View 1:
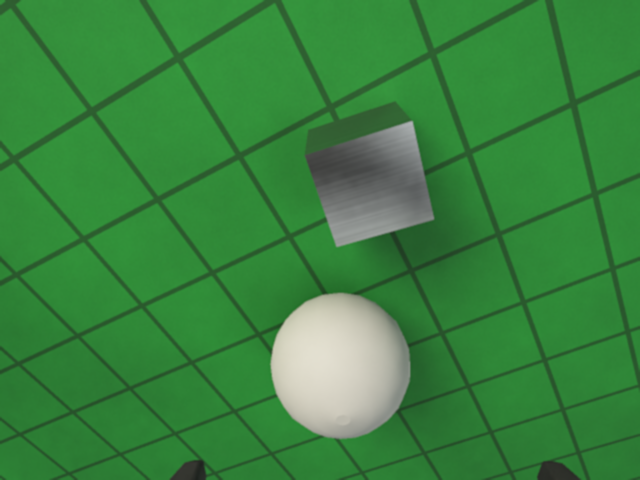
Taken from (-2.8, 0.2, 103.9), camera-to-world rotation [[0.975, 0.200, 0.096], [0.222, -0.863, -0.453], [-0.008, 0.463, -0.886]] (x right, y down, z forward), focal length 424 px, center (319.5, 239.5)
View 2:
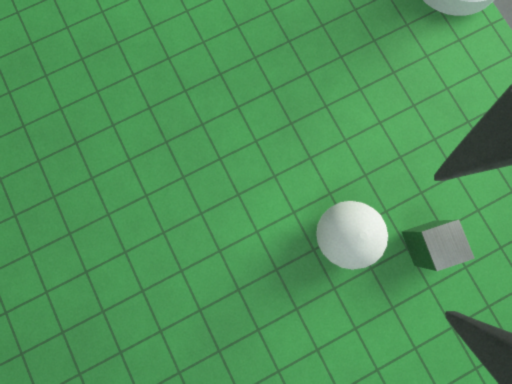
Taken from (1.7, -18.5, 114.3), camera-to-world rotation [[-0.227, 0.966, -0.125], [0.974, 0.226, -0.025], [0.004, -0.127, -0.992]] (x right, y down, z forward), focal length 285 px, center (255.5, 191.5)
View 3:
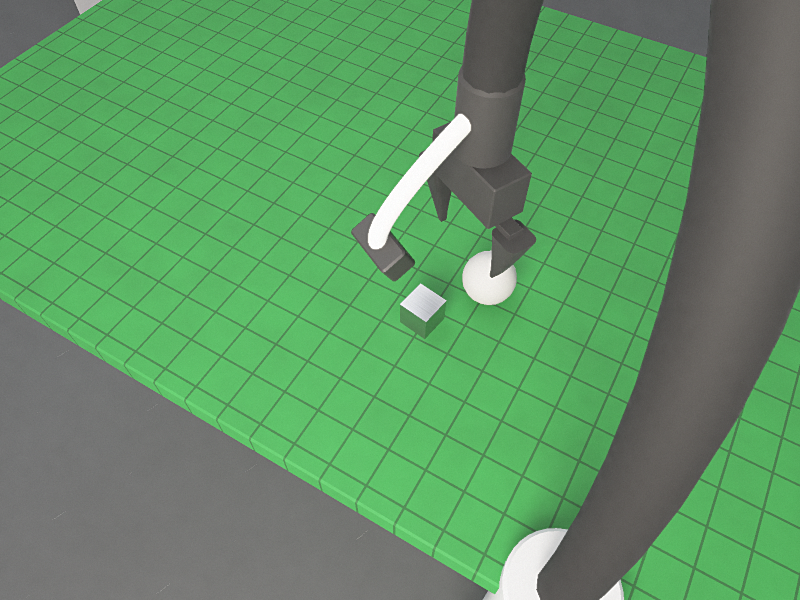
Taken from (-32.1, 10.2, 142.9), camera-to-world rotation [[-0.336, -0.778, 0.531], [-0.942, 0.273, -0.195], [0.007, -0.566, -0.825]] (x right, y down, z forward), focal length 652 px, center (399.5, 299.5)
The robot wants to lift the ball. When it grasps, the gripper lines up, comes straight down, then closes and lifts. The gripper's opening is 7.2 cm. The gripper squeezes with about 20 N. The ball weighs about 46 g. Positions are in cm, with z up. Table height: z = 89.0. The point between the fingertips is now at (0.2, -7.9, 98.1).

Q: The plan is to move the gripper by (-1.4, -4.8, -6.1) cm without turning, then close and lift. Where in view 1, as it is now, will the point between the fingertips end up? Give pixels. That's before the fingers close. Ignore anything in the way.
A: (286, 392)

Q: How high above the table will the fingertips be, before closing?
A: 2.9 cm

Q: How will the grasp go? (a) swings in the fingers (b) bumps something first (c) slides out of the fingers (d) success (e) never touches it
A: b

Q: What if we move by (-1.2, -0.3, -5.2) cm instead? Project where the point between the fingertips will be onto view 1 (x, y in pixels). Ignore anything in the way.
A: (317, 319)

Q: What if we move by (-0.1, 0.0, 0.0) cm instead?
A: (365, 468)

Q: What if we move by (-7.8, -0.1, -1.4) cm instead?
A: (35, 362)
